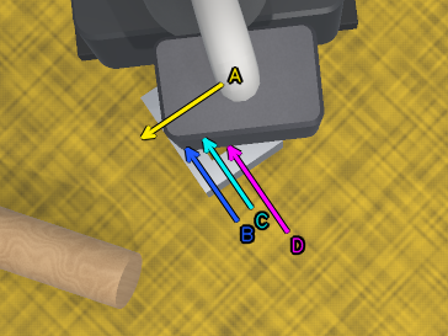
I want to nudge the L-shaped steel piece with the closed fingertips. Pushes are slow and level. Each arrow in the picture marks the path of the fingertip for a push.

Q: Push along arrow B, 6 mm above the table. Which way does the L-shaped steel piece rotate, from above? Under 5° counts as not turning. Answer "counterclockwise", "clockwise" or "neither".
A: clockwise

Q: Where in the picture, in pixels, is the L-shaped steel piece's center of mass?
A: (208, 146)
